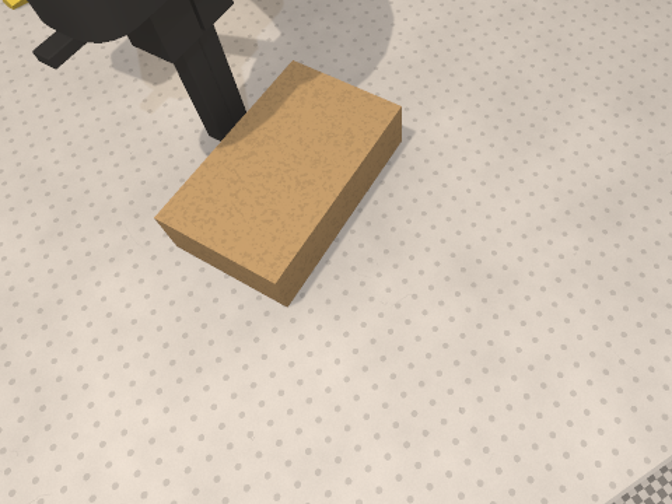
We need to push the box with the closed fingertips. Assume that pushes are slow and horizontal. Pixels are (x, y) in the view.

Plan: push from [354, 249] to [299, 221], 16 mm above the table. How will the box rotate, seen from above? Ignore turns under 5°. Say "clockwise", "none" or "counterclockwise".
clockwise
